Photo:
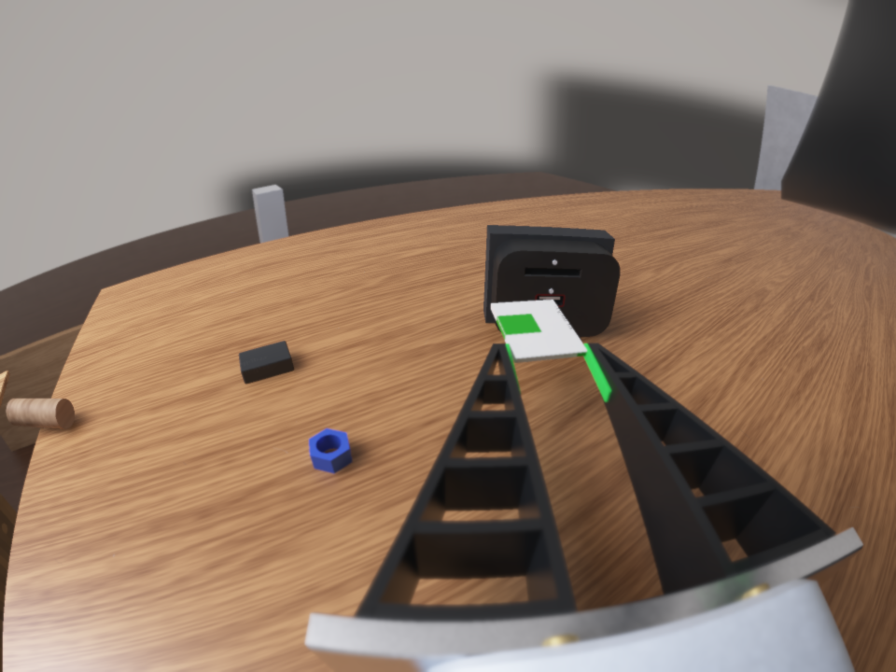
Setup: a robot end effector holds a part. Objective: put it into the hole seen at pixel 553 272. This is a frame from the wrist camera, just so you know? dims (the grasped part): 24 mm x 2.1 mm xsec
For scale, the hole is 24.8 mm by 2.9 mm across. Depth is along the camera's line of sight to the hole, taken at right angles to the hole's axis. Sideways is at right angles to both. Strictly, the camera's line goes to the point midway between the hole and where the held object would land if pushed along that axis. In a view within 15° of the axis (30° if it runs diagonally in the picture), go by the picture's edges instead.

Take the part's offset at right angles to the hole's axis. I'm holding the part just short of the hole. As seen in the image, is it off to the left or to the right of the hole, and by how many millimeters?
To the left, 17 mm

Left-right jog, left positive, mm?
-17 mm

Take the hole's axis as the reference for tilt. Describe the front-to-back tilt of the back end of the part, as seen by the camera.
Leaning away from the camera

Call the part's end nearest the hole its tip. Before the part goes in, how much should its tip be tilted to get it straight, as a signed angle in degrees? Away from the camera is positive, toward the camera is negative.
+8°

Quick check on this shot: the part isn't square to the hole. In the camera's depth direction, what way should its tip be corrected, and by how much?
Away from the camera, 8°

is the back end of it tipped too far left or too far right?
right
